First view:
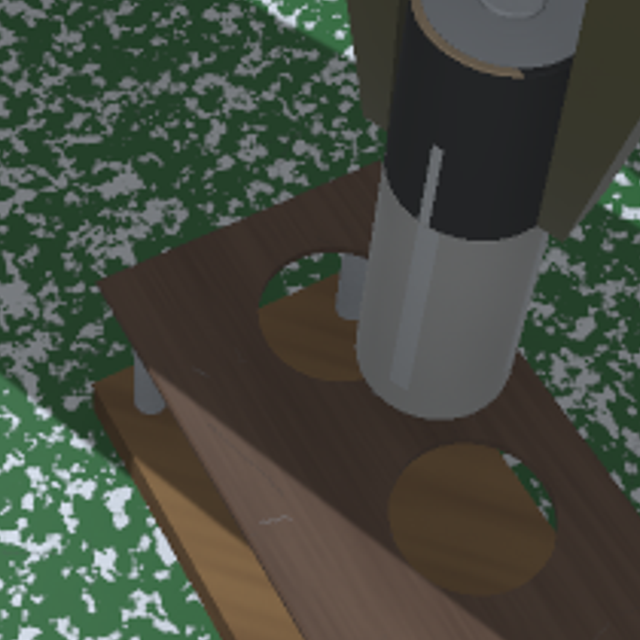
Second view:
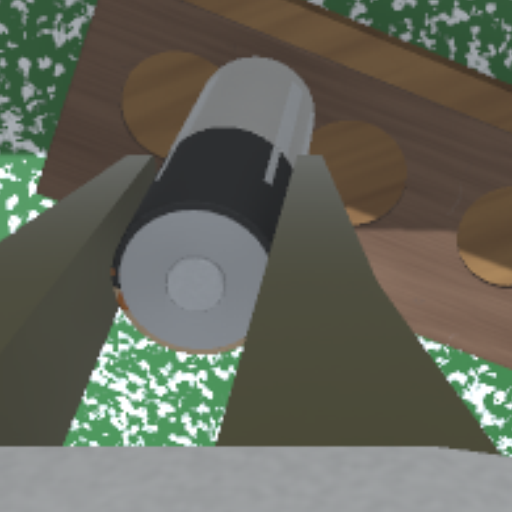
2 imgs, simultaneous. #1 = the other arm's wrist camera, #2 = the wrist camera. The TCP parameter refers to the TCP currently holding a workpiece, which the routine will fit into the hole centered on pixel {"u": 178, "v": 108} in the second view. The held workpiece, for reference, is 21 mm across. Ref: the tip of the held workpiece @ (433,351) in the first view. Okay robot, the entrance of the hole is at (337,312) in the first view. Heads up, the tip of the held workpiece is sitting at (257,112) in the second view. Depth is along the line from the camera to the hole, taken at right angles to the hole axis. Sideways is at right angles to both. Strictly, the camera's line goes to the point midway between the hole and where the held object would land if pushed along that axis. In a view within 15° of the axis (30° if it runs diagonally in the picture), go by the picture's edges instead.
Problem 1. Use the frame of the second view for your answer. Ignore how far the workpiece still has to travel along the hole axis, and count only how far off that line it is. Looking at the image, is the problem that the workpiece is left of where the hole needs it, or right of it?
It's right of it.
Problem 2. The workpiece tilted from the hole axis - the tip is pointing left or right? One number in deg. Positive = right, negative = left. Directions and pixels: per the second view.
0
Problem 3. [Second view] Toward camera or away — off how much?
7.5 mm toward the camera.
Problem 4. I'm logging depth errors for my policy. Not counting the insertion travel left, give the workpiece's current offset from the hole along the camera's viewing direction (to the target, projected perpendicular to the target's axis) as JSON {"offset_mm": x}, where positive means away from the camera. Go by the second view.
{"offset_mm": -7.5}
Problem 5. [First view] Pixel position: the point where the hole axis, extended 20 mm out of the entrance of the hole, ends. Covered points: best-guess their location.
(348,228)
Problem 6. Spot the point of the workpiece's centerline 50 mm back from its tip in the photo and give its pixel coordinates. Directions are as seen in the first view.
(484,117)
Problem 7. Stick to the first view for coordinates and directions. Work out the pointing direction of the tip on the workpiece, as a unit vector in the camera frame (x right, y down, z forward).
[-0.08, 0.64, 0.77]
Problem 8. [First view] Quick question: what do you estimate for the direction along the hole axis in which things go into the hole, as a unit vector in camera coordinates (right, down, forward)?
[-0.08, 0.64, 0.77]
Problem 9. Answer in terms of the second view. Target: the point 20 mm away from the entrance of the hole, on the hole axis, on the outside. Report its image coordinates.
(158,143)
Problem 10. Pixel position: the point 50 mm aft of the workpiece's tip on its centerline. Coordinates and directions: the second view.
(219,218)
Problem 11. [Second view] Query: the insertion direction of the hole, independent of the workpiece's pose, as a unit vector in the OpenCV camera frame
[0.00, -0.36, 0.93]
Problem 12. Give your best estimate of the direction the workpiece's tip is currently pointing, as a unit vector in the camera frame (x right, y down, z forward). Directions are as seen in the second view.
[0.00, -0.36, 0.93]
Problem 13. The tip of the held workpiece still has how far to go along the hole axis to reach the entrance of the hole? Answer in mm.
4.6 mm
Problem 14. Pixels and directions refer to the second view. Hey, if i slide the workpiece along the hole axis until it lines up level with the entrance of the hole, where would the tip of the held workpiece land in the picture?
(259,105)
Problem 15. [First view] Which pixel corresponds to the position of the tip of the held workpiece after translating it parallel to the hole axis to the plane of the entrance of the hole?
(429,369)
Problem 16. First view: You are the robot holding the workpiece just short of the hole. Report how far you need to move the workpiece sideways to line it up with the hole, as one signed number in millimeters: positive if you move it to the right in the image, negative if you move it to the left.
-13.8 mm
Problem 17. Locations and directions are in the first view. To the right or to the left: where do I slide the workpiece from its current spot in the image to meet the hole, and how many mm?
To the left, 13.8 mm
